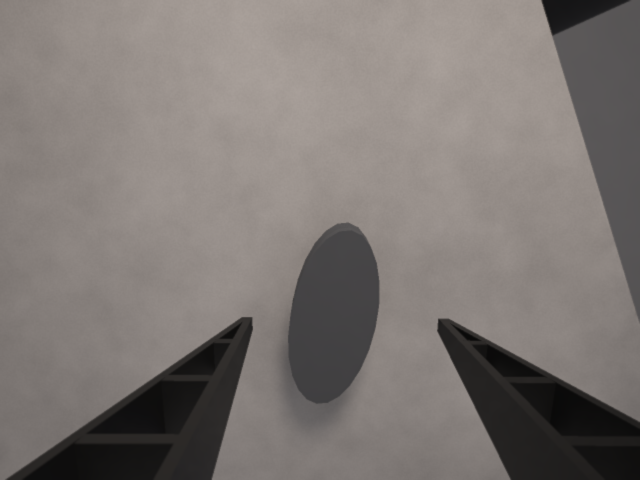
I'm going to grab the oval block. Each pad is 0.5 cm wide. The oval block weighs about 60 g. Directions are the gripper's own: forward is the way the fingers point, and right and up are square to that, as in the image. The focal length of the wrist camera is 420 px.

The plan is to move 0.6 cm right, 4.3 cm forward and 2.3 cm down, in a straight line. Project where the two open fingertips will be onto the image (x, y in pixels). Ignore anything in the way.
(280, 331) and (420, 332)

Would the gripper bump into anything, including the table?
No

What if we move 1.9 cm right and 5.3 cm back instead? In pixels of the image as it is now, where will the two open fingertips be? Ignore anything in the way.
(303, 423) and (588, 425)

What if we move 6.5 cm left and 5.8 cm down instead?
(83, 466) and (253, 466)
